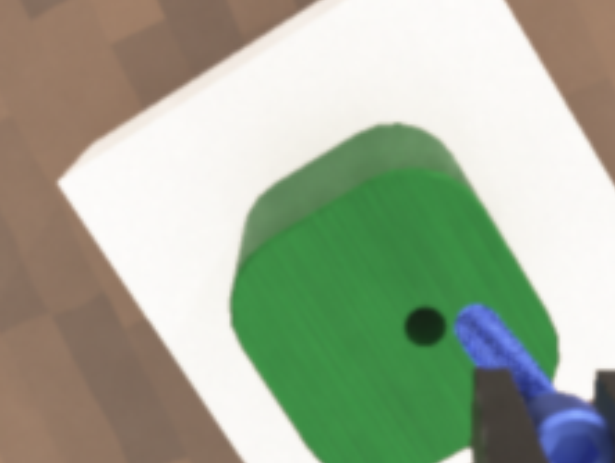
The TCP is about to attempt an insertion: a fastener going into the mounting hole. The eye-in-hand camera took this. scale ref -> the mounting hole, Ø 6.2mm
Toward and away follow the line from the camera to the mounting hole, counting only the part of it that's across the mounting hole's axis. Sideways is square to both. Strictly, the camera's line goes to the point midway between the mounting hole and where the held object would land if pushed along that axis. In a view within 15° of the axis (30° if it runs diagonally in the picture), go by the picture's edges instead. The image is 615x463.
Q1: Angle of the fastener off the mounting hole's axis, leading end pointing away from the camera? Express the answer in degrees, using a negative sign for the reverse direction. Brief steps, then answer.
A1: If it were straight, the fastener would be seen about 20° from end-on
It's seen about 23° from end-on
Its rear end leans 23 - 20 = 3° away from the camera, so its leading end points towards the camera
Answer: -3
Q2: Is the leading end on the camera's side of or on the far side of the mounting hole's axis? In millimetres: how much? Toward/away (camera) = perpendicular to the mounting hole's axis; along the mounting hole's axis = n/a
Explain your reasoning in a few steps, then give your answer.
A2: Leading end at [475, 324], mounting hole at [425, 326]
Gap along the axis ≈ 13.3 mm
Pushed straight in, it lands at [463, 295]
Its miss has a component of 18.4 px towards the camera
Scale that way ≈ 6.62 px/mm
Offset = 18.4 / 6.62 = 2.8 mm
Answer: 2.8 mm to the camera's side
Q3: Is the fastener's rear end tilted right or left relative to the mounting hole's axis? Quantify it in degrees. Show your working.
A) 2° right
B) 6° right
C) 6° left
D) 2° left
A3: Leading end at [475, 324]
30 mm back along its center line: [542, 412]
If it were straight, that would be at [511, 411]
The difference has a component of 29.2 px right
At about 9.18 px/mm, that's 29.2 / 9.18 = 3.2 mm
Its rear end leans asin(3.2 / 30) = 6° that way, so its leading end points left
Answer: B
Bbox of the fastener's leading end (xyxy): [454, 304, 497, 345]
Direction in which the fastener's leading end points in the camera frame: [-0.04, -0.22, 0.97]
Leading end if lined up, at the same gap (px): [434, 358]
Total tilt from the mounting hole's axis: 7°
